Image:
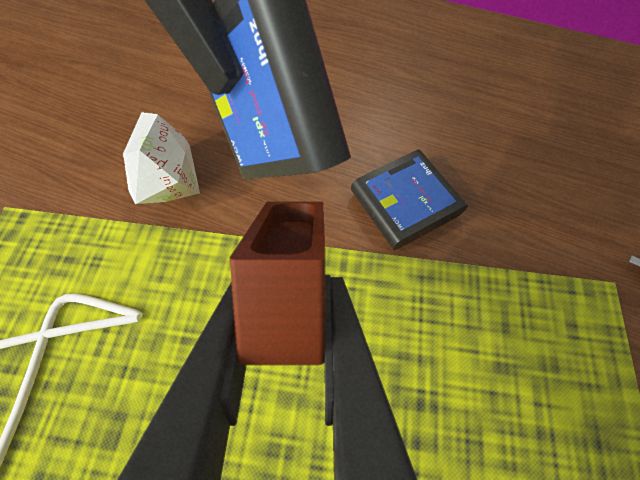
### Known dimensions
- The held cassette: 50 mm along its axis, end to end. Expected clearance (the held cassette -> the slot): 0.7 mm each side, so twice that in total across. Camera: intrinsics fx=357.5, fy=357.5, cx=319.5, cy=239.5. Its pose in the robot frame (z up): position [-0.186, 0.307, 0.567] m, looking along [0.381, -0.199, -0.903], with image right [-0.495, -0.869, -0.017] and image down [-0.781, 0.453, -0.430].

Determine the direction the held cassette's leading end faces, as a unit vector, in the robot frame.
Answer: [-0.72, 0.07, -0.69]
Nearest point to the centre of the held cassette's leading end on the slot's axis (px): (286, 174)
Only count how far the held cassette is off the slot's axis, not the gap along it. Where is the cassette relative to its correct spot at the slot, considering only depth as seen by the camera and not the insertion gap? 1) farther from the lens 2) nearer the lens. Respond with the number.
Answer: 1
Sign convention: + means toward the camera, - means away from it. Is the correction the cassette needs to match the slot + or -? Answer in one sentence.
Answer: The correction is +.
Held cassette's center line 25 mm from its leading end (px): (262, 93)
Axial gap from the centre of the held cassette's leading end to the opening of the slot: 15.0 mm
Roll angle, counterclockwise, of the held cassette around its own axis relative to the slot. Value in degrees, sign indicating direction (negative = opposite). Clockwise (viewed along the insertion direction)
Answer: 37
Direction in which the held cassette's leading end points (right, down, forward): [0.31, 0.89, 0.33]
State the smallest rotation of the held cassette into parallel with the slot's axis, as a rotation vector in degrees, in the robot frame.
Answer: [12, -4, -13]
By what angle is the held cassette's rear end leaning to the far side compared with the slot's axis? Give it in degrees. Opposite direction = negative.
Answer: 0
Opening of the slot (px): (288, 222)
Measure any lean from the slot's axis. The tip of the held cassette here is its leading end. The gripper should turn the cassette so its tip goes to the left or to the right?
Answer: So the tip goes to the left.
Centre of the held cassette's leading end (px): (289, 169)
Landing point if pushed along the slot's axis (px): (290, 212)
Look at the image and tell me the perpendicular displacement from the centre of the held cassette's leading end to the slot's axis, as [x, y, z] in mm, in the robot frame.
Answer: [-7.9, 4.0, 9.2]
